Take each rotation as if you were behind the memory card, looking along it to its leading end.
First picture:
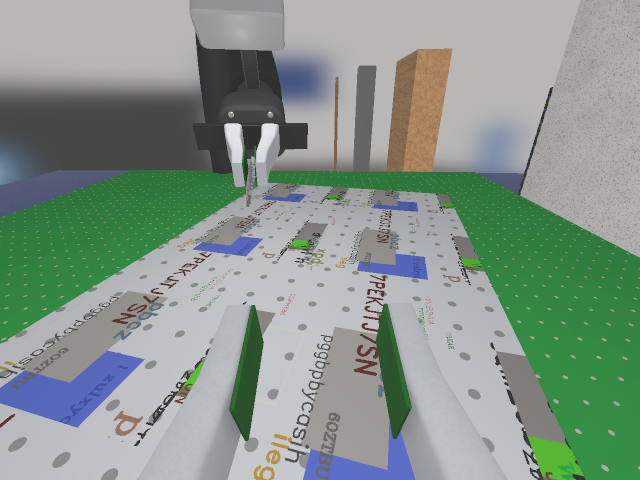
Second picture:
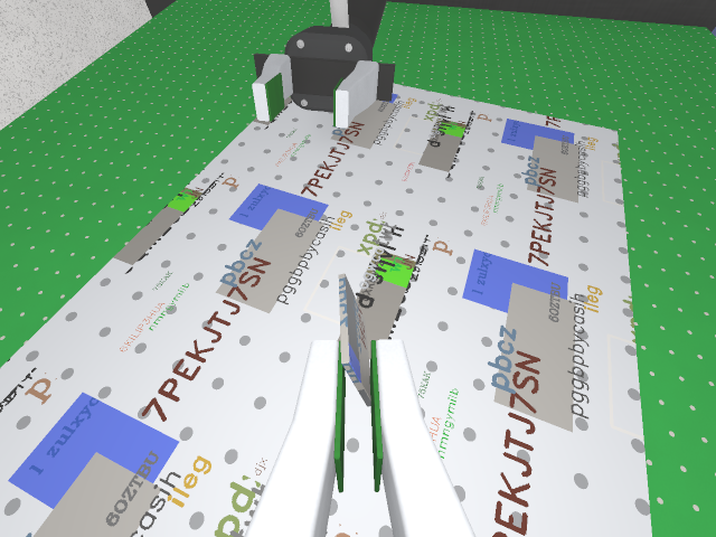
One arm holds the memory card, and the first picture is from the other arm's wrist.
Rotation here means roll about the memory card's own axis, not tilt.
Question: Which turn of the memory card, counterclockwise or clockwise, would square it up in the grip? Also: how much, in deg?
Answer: 15.8° clockwise
